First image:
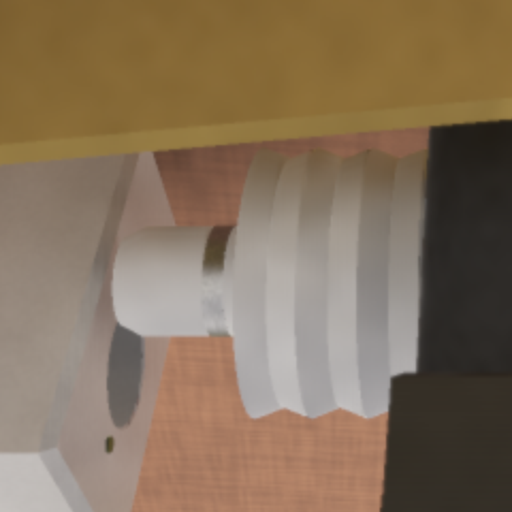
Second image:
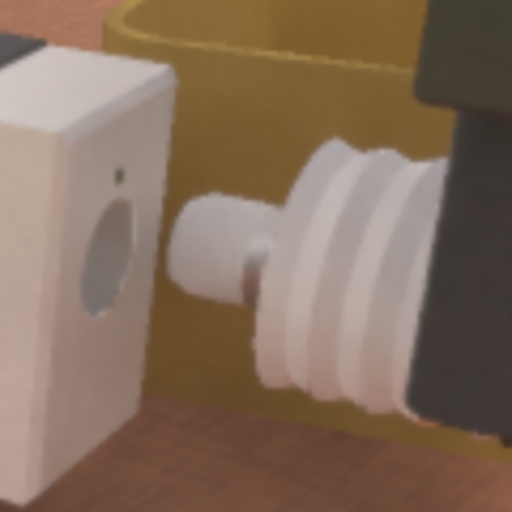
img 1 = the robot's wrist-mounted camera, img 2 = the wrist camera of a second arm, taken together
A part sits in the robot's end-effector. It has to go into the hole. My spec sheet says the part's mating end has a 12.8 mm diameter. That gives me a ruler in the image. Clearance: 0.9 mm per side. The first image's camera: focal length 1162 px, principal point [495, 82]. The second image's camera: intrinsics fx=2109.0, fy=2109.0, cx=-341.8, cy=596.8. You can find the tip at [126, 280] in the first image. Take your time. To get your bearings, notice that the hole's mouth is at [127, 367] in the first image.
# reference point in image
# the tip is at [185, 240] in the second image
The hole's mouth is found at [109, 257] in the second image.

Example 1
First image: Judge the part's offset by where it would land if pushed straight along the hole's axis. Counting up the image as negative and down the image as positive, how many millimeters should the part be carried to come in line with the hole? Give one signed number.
+10.3 mm
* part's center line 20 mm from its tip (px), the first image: [297, 280]
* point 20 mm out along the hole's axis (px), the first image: [286, 367]
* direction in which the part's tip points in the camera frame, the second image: [-0.81, -0.29, 0.51]
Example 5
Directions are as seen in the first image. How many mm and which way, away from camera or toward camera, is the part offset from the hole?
12.5 mm toward the camera.
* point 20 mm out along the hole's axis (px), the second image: [266, 293]
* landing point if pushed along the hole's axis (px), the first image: [99, 280]
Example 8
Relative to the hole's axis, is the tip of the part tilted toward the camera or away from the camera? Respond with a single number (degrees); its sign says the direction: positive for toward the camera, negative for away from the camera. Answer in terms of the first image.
0
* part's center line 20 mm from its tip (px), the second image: [338, 273]
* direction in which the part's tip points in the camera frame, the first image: [-1.00, 0.00, 0.00]
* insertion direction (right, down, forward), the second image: [-0.81, -0.29, 0.51]
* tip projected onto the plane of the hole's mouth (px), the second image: [162, 235]
